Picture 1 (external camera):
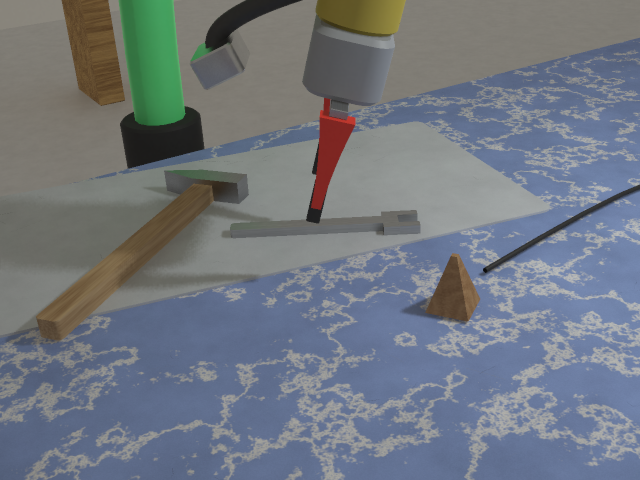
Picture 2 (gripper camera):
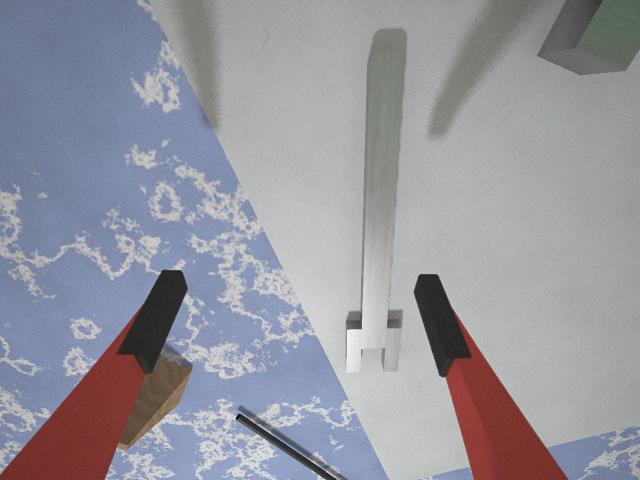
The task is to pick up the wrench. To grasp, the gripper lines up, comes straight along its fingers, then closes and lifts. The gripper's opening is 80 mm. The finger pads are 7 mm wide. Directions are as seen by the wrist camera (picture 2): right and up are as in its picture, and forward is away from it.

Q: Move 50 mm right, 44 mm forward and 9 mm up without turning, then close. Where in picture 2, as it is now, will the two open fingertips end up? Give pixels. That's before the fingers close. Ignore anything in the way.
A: (326, 248) and (490, 251)

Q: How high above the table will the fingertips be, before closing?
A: 5 mm

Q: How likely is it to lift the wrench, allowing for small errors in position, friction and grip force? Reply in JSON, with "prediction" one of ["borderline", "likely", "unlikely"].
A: {"prediction": "likely"}
